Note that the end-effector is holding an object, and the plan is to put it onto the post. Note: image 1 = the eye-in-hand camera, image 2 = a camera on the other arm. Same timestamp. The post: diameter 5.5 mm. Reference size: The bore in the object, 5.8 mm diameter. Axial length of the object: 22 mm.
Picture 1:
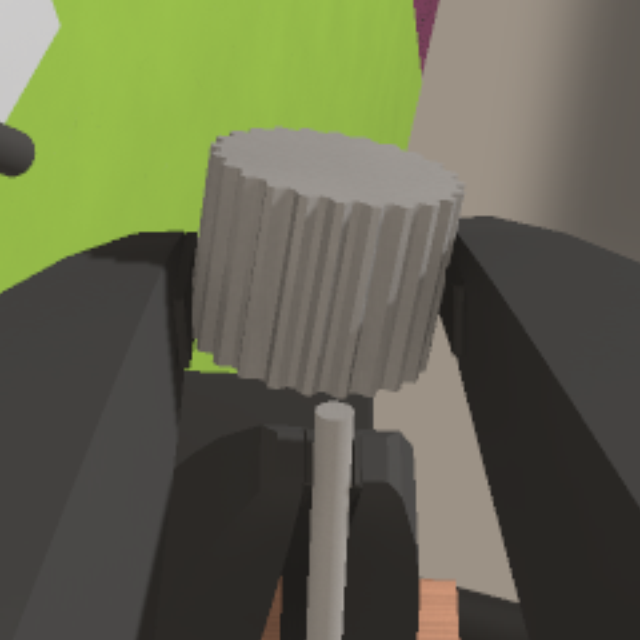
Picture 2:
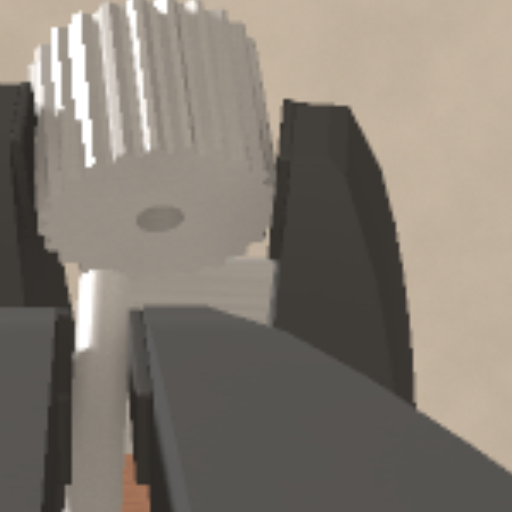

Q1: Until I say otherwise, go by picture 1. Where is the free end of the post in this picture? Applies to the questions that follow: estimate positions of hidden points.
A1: (334, 410)

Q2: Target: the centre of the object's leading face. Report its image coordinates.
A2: (307, 339)

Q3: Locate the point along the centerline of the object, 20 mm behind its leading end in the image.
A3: (335, 182)

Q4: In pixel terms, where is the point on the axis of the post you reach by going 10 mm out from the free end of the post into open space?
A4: (337, 346)

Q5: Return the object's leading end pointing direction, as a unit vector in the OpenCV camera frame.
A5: [-0.16, 0.92, 0.35]

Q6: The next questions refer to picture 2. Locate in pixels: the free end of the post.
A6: (105, 283)

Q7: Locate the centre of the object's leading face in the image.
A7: (159, 219)

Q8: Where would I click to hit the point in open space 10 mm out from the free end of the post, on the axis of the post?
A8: (109, 202)

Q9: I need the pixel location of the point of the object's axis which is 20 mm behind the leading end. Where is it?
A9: (144, 86)

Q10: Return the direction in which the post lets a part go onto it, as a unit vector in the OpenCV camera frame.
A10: [-0.07, 0.87, -0.49]

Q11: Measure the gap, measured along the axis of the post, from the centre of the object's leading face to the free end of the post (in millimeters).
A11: 19.2 mm

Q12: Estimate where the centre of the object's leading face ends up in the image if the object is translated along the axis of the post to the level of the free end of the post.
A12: (154, 361)

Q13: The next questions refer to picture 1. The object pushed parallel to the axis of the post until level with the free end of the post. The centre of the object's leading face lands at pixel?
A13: (302, 476)

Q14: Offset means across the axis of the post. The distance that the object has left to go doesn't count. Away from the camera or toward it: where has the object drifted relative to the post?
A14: Toward it

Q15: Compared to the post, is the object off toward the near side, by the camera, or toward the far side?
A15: Toward the near side, 17.6 mm.

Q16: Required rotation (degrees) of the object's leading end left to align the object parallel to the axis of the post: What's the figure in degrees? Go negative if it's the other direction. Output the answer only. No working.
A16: -7

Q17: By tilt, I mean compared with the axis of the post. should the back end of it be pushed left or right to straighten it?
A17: left

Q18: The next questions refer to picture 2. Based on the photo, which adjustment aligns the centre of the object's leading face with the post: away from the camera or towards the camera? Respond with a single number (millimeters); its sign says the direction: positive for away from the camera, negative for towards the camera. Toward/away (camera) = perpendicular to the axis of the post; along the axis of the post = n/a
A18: -17.1
